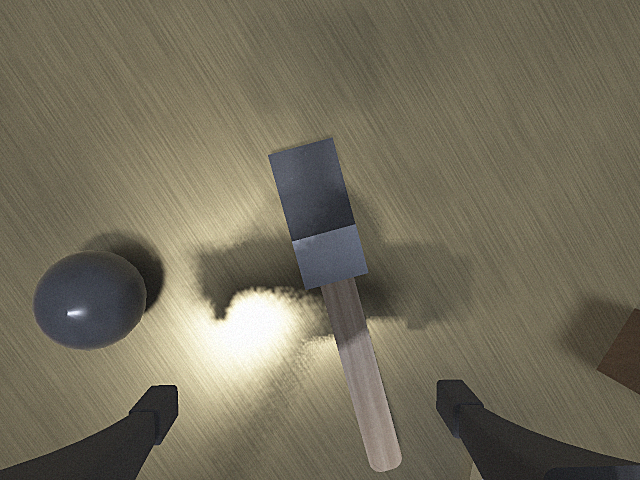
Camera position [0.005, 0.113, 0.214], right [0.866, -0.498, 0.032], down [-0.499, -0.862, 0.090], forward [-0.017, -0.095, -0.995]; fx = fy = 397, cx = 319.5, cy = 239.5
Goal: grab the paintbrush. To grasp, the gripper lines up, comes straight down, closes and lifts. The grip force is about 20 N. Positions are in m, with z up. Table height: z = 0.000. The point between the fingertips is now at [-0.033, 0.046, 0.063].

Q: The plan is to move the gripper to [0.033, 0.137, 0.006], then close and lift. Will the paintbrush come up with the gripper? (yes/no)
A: no
